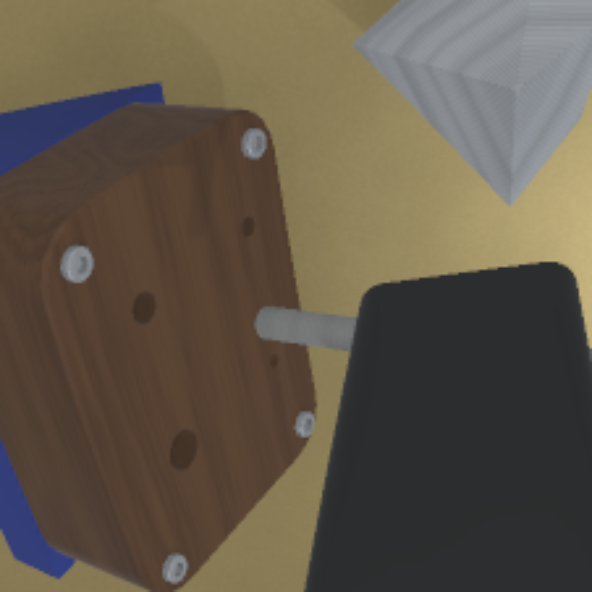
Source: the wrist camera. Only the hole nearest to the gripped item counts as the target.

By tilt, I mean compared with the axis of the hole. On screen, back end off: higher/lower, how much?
Higher, 3°
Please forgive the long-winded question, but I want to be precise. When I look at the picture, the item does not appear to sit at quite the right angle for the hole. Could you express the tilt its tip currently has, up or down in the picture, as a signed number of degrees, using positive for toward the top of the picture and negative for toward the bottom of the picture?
-3°
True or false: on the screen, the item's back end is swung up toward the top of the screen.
True
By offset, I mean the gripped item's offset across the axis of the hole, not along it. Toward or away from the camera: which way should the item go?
Toward the camera
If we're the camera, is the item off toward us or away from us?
away from us
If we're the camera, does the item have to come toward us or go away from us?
toward us
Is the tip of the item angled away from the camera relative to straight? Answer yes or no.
yes
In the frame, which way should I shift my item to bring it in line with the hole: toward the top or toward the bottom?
bottom
